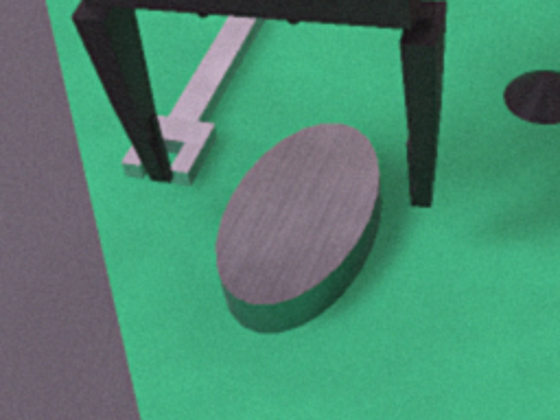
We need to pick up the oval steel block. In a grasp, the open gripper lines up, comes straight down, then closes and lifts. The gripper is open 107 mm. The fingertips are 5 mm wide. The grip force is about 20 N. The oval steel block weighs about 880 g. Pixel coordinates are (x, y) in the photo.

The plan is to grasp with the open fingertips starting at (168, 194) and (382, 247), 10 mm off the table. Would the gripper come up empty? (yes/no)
no
